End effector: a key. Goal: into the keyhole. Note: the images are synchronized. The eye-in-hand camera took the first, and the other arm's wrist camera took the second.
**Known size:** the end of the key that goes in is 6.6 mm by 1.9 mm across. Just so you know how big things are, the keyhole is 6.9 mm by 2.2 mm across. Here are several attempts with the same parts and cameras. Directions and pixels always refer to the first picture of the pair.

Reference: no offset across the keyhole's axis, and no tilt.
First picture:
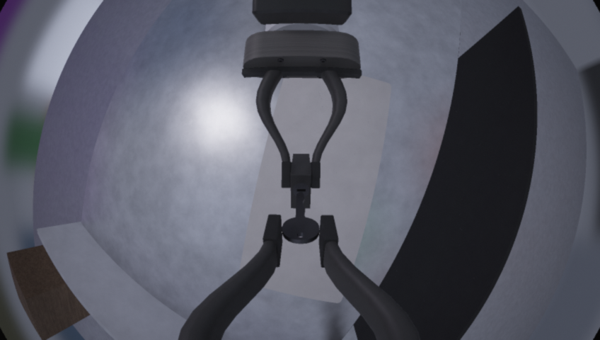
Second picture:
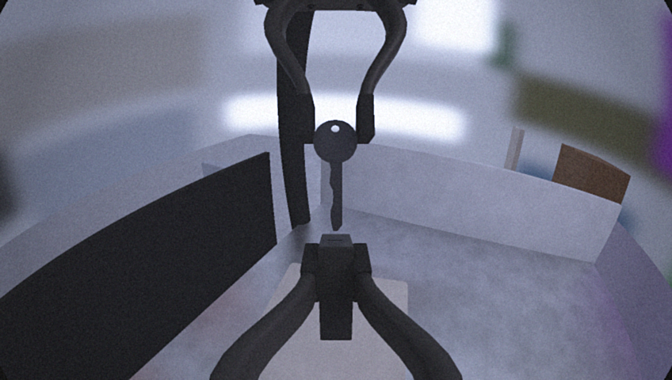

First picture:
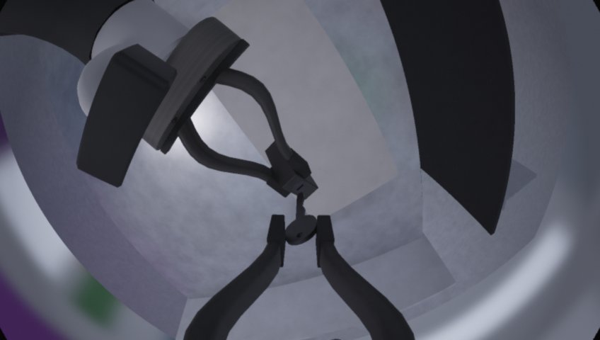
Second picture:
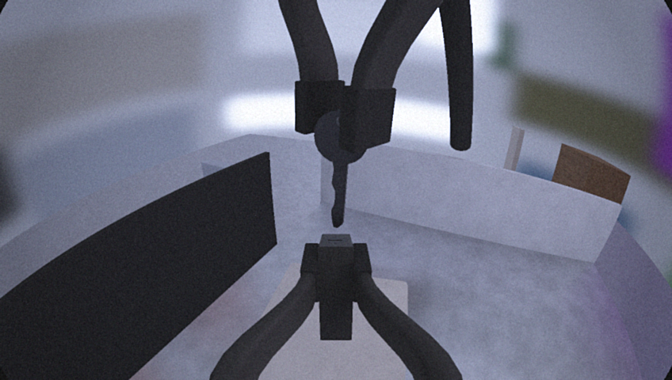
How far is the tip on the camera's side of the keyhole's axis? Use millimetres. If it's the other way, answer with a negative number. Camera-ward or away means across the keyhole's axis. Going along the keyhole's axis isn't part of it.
2.2

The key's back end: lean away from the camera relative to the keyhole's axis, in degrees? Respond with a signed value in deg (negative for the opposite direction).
-26.9

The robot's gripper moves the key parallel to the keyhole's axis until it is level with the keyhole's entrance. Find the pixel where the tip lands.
[297, 186]
